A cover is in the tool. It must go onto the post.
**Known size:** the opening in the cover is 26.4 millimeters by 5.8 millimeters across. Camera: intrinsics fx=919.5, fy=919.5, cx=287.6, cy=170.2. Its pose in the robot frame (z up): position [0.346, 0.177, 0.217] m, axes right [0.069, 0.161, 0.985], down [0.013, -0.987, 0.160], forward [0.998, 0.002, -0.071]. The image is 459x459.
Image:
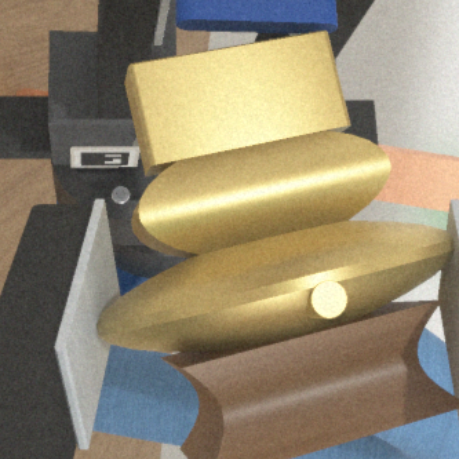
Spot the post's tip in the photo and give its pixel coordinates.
(258, 27)

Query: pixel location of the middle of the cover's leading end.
(225, 55)

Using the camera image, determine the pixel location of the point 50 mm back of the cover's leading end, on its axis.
(298, 366)

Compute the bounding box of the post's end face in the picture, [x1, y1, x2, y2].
[176, 18, 339, 34]

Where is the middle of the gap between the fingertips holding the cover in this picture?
(278, 249)

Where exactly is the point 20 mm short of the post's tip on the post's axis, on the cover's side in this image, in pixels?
(263, 151)

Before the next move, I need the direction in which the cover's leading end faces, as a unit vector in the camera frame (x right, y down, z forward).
[-0.23, -0.97, 0.10]

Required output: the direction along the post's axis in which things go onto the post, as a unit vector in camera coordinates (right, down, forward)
[-0.05, -0.98, 0.19]

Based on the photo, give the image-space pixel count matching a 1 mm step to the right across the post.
6.4

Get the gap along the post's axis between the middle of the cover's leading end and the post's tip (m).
0.0035 m

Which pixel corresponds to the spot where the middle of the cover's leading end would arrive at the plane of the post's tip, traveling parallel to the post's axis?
(224, 34)

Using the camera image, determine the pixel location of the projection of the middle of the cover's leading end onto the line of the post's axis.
(259, 48)

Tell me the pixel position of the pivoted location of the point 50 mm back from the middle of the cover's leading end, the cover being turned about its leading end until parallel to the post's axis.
(237, 377)

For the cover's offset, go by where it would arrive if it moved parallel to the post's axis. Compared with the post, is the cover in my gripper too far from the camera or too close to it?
It's too far from the camera.

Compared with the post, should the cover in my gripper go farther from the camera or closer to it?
It should go closer to the camera.

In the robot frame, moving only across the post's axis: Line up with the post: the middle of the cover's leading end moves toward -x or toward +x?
-x

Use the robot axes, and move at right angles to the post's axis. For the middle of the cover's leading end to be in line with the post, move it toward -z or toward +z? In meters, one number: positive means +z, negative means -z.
0.0055

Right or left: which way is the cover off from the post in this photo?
It's off to the left.

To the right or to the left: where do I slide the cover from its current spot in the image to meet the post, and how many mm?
To the right, 5.4 mm

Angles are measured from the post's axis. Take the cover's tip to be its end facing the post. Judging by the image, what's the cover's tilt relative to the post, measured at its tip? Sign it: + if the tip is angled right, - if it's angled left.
-11°

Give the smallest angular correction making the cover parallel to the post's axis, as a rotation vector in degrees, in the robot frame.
[10, -3, -5]

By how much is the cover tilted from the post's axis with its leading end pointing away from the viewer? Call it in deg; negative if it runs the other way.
-5

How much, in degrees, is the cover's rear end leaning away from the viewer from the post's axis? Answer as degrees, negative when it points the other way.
5

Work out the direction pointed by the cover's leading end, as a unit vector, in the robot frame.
[0.07, 0.92, -0.39]

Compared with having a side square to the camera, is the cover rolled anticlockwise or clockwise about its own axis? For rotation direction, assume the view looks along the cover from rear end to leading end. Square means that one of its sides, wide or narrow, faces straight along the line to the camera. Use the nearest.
Clockwise

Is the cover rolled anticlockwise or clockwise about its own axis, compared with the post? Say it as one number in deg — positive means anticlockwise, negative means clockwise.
0

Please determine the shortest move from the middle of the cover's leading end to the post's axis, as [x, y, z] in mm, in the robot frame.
[-2.4, 1.7, 5.5]

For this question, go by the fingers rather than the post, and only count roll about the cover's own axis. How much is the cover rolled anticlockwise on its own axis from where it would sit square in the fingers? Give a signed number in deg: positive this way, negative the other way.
-14

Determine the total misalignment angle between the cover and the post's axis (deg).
12 deg
